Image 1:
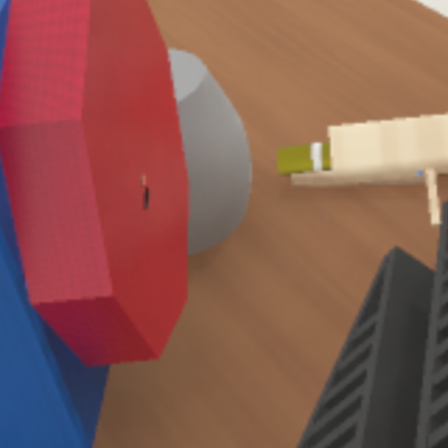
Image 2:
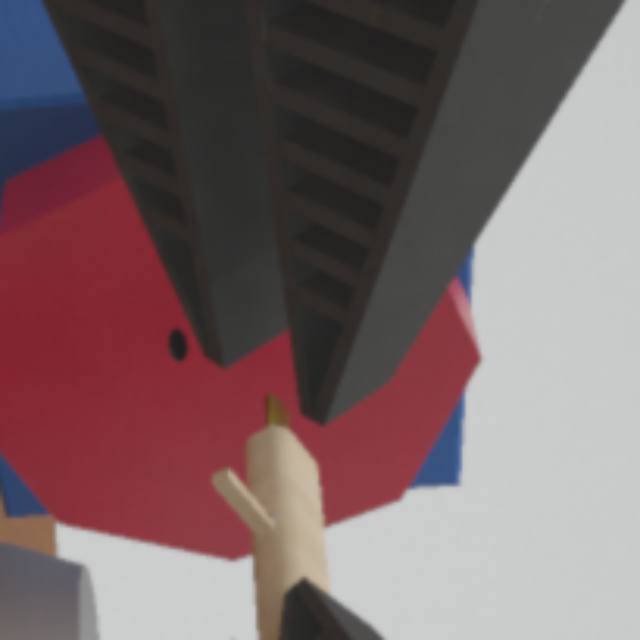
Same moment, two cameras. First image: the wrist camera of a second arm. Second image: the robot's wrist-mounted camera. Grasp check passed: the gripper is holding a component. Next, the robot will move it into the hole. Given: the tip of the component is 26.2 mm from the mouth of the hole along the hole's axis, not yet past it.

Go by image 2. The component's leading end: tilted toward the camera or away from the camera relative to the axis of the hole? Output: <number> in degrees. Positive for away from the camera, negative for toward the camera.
0
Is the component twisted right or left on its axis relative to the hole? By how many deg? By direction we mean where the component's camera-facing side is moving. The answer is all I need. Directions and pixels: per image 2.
Left, 28 degrees
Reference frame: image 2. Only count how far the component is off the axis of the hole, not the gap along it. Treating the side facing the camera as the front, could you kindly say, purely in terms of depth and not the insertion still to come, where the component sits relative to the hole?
In front of it
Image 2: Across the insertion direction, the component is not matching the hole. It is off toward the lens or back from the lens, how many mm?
Toward the lens, 10.5 mm.
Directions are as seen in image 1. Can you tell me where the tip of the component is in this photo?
[278, 161]
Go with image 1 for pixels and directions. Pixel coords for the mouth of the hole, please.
[146, 198]
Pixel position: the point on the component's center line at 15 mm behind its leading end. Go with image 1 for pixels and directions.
[368, 151]
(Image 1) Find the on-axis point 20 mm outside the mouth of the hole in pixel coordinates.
[256, 187]
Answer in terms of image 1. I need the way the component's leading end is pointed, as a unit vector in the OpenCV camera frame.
[-0.99, 0.10, 0.04]
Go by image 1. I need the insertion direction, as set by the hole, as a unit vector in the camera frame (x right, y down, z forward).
[-0.99, 0.10, 0.03]
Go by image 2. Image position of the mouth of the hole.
[178, 345]
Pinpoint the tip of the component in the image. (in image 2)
[276, 406]
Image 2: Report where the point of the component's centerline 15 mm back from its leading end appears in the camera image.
[284, 494]
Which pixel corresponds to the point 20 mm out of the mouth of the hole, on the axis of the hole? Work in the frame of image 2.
[179, 443]
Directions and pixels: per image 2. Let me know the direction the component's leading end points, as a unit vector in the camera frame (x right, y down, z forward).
[-0.02, -0.71, 0.70]
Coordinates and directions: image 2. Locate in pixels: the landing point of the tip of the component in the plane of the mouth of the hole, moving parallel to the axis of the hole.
[265, 276]
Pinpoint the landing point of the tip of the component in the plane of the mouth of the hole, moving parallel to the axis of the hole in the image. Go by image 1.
[121, 177]
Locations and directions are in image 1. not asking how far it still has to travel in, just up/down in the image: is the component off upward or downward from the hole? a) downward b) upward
b
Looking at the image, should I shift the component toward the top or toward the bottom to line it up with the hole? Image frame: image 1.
Shift it toward the bottom of the image.
